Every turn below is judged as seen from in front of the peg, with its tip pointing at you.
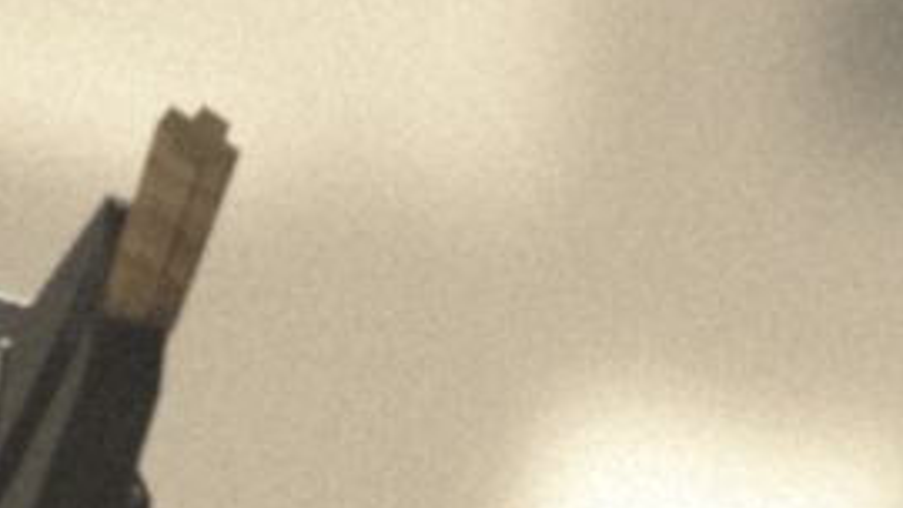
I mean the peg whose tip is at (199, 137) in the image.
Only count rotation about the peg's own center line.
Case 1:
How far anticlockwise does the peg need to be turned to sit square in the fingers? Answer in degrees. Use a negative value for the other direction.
+22
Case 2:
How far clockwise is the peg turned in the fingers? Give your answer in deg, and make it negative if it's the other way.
+22
